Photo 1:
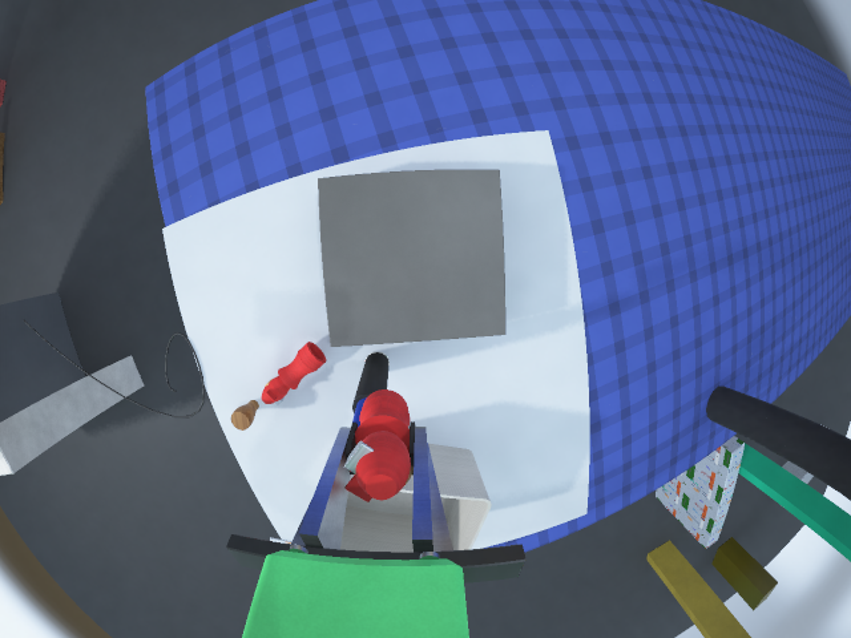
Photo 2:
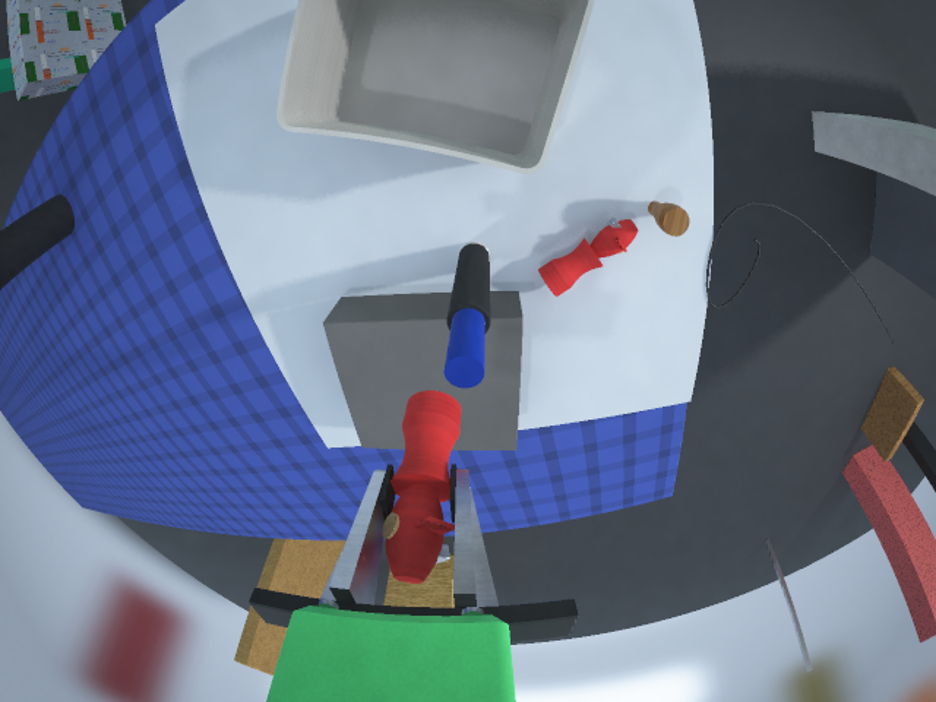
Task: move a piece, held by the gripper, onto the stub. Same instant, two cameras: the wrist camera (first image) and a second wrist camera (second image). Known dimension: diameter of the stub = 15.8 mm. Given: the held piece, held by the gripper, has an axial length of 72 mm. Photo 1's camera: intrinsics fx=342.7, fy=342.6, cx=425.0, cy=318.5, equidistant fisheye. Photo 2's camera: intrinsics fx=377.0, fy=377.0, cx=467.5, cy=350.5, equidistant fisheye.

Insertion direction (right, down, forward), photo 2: [0.04, -0.57, 0.82]
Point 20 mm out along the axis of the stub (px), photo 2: [461, 407]

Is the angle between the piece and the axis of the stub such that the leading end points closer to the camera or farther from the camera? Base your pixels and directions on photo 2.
Closer

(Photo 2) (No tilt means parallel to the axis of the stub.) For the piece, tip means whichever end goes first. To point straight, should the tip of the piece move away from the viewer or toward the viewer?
away
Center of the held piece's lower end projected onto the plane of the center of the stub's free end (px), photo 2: [434, 405]
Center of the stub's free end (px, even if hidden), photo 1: [363, 440]
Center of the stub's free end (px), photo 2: [464, 372]
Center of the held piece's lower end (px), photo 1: [385, 411]
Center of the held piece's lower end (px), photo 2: [434, 408]
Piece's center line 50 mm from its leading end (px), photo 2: [417, 519]
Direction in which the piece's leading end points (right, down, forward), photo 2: [0.06, -0.67, 0.74]

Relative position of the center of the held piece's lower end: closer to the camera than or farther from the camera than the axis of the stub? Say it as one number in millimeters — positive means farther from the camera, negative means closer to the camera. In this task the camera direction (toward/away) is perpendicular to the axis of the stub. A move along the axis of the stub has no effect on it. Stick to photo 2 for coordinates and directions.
19.6
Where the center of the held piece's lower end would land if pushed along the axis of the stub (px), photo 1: [385, 410]

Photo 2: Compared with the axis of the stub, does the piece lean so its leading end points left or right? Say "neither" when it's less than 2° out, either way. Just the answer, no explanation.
neither
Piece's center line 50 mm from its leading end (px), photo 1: [382, 456]

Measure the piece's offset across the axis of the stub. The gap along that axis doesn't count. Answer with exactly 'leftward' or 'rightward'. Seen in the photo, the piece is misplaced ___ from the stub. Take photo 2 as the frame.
leftward

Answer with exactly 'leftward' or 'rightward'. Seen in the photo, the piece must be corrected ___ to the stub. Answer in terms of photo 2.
rightward
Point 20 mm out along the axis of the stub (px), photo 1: [359, 462]

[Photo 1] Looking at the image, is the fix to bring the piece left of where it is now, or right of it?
The fix is to bring it left.
